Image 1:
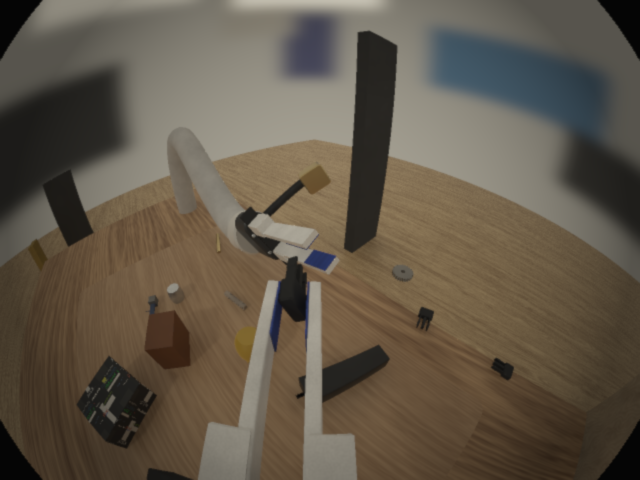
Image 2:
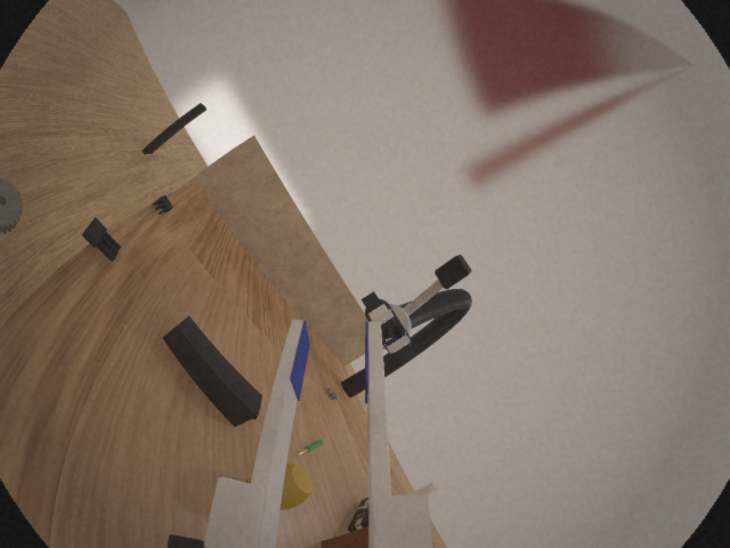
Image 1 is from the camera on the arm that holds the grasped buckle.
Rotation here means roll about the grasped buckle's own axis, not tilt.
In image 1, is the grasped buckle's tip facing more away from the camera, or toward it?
away
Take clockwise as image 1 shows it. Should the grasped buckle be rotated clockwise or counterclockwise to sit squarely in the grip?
clockwise
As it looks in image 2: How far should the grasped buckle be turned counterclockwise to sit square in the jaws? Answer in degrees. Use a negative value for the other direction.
22
